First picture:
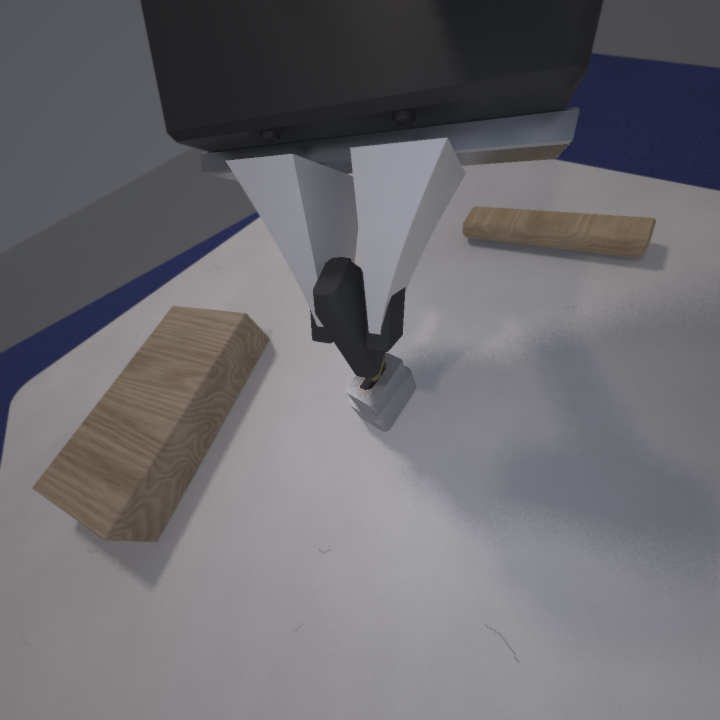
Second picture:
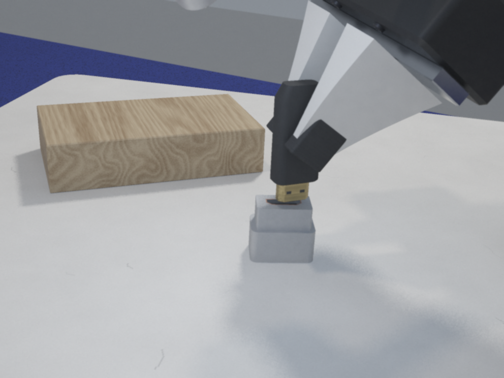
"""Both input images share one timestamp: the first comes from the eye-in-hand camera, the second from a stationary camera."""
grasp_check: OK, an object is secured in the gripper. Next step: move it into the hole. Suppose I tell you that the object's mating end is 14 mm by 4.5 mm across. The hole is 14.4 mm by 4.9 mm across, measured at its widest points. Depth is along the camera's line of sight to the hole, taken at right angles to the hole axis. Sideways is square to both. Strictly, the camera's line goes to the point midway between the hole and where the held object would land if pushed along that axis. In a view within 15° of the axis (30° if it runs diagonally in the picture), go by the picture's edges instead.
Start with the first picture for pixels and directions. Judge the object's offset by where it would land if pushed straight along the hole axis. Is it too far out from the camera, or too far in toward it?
Too far out from the camera, 2 mm.
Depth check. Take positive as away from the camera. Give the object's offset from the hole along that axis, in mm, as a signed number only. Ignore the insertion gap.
+2
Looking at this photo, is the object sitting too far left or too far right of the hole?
It's sitting too far right.
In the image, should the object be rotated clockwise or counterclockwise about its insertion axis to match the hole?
clockwise
